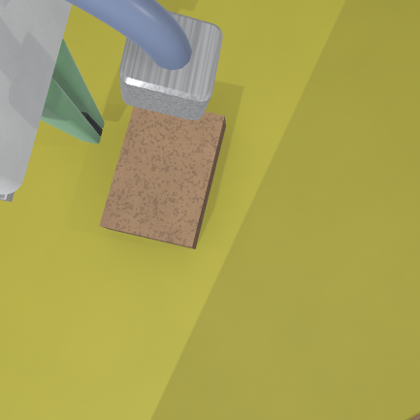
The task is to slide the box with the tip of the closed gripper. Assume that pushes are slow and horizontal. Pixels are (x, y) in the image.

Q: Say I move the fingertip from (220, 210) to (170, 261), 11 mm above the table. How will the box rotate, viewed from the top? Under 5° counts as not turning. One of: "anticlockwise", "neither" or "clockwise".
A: clockwise
